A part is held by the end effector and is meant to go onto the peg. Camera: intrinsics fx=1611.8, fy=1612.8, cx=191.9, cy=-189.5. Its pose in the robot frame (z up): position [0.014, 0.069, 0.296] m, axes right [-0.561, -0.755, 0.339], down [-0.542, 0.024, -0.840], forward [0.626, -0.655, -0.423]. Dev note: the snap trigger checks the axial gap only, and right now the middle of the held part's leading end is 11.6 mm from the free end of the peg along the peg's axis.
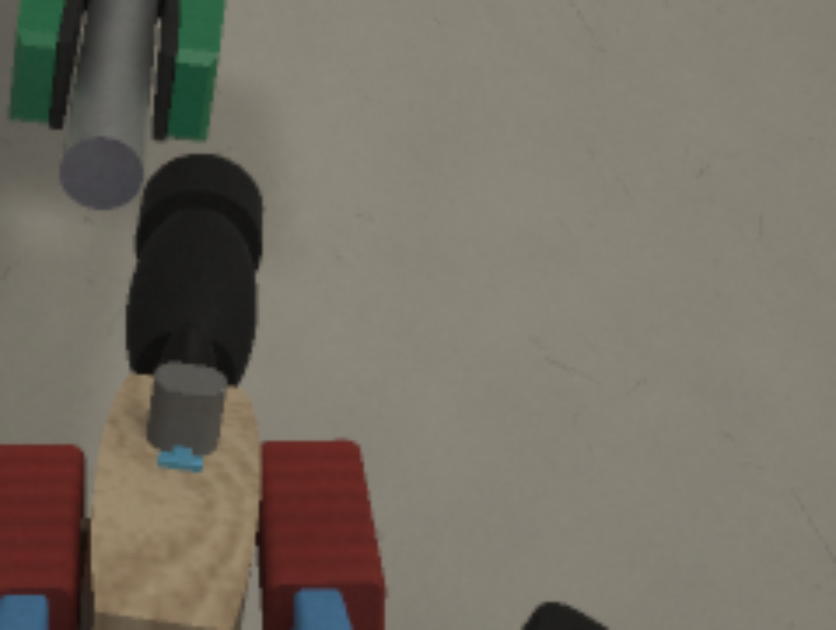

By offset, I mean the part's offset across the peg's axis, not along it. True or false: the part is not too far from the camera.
True

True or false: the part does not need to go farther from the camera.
False

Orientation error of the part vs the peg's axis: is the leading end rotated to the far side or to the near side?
far side

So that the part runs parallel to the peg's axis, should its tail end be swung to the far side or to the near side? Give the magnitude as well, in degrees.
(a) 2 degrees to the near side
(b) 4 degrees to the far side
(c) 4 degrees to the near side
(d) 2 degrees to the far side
b

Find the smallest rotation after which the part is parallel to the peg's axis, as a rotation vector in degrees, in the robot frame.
[-2, -3, 3]

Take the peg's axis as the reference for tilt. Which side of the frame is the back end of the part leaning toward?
Left

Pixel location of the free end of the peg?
[101, 173]

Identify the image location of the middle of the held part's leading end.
[202, 207]

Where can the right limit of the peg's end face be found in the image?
[143, 177]

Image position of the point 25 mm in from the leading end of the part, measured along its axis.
[191, 314]

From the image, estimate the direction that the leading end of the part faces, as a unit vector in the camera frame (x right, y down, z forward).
[0.06, -0.27, 0.96]

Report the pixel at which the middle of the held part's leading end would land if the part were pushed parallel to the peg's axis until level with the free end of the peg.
[203, 160]

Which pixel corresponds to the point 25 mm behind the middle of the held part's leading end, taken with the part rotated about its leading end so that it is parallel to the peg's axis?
[199, 327]
